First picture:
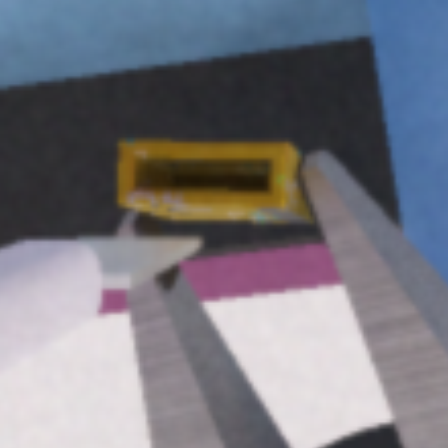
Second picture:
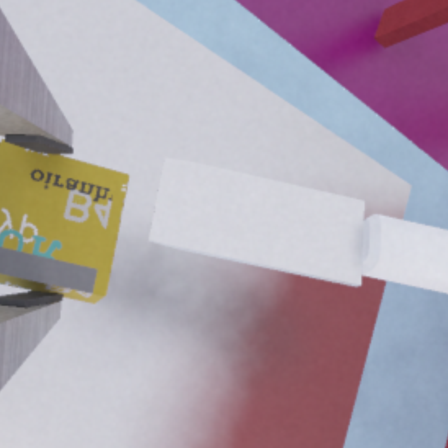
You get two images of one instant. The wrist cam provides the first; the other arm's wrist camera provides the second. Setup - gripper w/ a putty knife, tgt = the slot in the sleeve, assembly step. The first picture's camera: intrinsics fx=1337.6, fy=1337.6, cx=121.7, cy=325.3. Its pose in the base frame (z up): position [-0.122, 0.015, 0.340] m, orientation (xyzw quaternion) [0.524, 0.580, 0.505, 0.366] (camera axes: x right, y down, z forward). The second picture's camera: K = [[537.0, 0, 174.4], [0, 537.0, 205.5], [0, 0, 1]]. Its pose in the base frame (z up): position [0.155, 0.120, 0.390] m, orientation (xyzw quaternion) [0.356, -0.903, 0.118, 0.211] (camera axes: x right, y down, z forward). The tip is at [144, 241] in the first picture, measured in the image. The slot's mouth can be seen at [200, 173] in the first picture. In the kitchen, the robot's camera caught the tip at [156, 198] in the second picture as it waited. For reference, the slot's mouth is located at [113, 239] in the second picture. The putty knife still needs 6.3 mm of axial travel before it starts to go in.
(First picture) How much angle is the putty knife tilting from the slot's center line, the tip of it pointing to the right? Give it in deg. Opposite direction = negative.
-1
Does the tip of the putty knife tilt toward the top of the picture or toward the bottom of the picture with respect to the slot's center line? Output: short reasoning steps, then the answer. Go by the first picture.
Tip at [144, 241]
50 mm back along its center line: [66, 277]
If it were straight, that would be at [61, 222]
The difference has a component of 54.3 px toward the bottom of the picture
At about 6.38 px/mm, that's 54.3 / 6.38 = 8.5 mm
Its back end leans asin(8.5 / 50) = 10° that way, so its tip points toward the top of the picture
Answer: Up
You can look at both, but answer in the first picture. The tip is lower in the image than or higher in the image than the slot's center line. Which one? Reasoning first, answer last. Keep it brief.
Tip at [144, 241], slot at [200, 173]
Gap along the axis ≈ 6.3 mm
Pushed straight in, it lands at [153, 242]
Its miss has a component of 68.2 px toward the bottom of the picture
Scale that way ≈ 5.1 px/mm
Offset = 68.2 / 5.1 = 13.4 mm
Answer: Lower
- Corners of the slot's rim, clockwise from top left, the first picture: [134, 156], [269, 158], [268, 190], [132, 188]
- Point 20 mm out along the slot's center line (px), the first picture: [175, 161]
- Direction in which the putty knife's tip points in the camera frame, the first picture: [0.26, -0.17, 0.95]
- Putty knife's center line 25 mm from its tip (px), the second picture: [251, 218]
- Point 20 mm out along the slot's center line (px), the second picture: [183, 256]
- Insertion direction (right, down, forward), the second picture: [-0.93, -0.25, -0.26]
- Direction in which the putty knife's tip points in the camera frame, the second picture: [-0.97, -0.21, -0.10]
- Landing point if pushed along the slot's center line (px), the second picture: [132, 191]
